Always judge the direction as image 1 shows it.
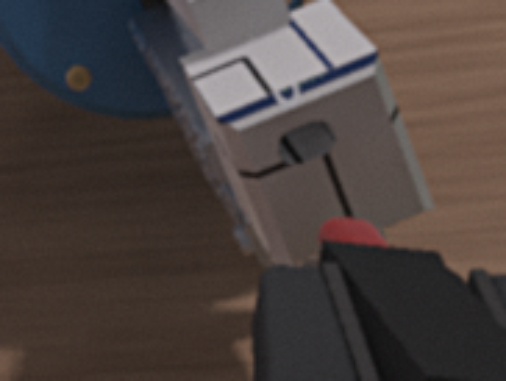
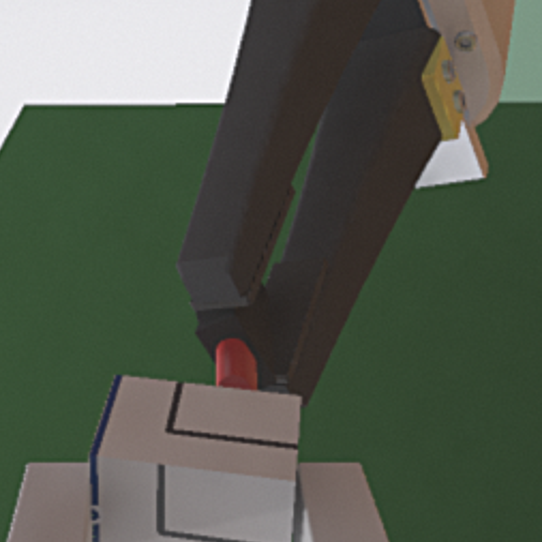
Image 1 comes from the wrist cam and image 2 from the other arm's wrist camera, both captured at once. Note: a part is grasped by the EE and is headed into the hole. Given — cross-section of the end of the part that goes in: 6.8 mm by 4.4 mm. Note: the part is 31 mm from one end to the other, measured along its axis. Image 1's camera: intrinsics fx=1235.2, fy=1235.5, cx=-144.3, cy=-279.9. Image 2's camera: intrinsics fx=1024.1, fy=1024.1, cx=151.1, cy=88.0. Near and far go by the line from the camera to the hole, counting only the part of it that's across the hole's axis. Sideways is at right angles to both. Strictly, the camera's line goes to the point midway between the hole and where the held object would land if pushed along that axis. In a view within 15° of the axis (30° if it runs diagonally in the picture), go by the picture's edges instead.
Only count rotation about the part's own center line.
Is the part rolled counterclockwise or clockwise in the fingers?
Clockwise
